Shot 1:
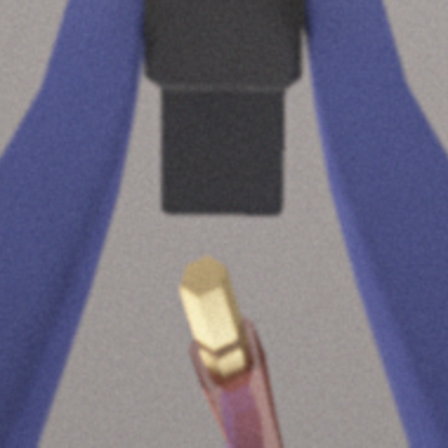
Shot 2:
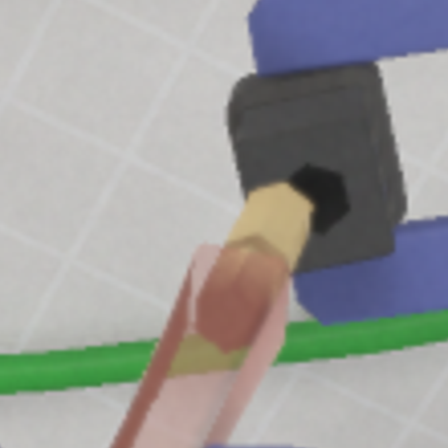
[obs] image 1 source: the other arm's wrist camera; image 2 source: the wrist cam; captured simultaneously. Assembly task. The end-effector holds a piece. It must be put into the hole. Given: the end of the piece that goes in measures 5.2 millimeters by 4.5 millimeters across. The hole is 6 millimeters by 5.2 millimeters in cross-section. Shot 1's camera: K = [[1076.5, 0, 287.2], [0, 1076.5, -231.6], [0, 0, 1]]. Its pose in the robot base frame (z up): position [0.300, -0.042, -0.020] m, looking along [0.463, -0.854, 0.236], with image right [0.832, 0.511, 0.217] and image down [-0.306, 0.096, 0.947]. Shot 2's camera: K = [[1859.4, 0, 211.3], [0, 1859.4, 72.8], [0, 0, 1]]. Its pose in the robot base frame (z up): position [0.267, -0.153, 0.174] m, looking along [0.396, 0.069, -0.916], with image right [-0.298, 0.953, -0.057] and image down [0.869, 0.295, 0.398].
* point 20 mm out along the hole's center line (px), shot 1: [223, 360]
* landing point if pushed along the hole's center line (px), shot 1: [203, 174]
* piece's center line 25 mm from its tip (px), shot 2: [188, 403]
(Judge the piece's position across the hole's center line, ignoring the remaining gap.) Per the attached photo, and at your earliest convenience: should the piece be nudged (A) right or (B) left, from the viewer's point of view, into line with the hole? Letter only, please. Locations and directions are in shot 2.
A
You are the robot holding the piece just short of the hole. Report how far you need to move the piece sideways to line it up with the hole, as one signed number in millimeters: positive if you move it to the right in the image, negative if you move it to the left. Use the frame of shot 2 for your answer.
+2 mm
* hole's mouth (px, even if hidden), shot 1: [224, 185]
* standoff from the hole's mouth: 12 mm
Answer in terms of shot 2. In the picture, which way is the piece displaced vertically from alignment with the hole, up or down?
Up
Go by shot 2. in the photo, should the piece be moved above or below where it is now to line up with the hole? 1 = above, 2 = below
2
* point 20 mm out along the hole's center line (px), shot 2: [311, 266]
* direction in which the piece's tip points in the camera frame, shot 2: [0.26, -0.40, 0.88]
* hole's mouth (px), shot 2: [314, 199]
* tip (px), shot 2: [280, 211]
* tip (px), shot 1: [202, 275]
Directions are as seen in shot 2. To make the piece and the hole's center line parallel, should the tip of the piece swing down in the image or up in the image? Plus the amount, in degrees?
down, 15 degrees
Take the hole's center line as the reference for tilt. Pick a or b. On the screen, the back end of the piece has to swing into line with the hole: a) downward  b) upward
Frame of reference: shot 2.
b
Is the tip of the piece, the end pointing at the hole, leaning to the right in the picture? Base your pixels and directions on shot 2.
Yes
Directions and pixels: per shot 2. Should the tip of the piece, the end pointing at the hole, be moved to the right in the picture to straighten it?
No
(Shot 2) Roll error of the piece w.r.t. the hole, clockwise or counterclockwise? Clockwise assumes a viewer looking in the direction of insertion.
clockwise
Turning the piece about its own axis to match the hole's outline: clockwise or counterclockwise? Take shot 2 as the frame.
counterclockwise
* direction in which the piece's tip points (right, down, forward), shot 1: [-0.18, -0.89, -0.43]
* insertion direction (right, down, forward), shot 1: [0.02, -0.98, -0.19]
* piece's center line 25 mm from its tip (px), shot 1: [250, 426]
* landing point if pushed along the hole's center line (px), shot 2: [284, 176]
